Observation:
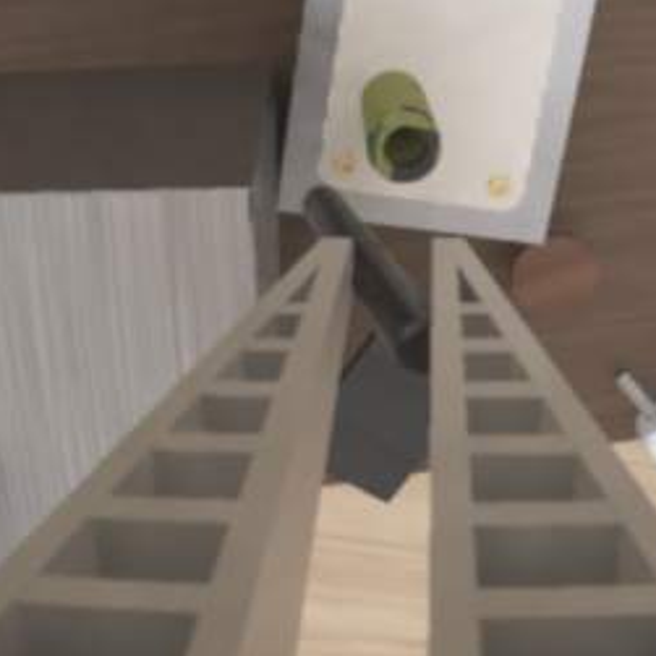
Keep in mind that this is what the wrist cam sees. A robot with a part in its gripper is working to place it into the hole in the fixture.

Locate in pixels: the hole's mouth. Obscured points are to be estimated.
(404, 148)
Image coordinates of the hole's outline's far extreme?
(406, 169)
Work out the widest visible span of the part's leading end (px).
33 px
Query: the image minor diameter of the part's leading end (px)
32 px
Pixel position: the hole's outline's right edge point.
(426, 146)
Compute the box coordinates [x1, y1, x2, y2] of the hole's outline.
[383, 127, 426, 169]
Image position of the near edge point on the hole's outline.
(402, 127)
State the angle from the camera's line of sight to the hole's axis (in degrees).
17°
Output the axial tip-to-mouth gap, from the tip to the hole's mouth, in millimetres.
0.7 mm
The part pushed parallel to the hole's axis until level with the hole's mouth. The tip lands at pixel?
(322, 203)
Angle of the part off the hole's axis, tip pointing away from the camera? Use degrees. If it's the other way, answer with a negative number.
5
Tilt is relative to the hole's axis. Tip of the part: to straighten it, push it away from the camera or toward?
Toward
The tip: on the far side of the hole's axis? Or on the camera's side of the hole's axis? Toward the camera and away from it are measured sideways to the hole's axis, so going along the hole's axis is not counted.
Far side
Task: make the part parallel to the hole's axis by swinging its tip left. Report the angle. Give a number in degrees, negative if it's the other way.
-10
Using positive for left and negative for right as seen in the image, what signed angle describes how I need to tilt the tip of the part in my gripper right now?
-10°
